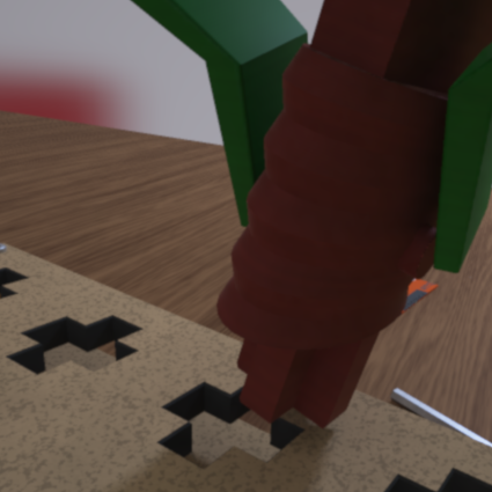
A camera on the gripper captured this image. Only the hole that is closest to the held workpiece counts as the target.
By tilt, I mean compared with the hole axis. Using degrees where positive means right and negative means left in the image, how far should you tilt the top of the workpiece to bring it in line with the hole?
-13.8°

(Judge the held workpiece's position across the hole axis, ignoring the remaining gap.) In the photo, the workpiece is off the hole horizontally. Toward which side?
The right side

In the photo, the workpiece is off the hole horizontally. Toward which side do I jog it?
The left side

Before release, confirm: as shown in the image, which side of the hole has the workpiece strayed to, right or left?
Right

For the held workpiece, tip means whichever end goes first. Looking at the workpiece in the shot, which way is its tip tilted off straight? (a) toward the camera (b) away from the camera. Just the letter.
b

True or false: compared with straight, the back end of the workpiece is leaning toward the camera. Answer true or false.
true

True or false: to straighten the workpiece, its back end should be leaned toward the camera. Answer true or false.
false

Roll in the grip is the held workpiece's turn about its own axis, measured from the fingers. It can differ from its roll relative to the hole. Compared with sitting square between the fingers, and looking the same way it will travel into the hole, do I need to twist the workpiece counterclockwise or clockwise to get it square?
counterclockwise

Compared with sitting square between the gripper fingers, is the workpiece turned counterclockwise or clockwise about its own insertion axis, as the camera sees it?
Clockwise

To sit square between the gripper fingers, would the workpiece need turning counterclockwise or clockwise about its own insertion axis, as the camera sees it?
Counterclockwise

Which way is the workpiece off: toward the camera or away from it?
Away from the camera, 2 mm.

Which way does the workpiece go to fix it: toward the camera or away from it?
Toward the camera, 2 mm.

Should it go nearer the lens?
Yes
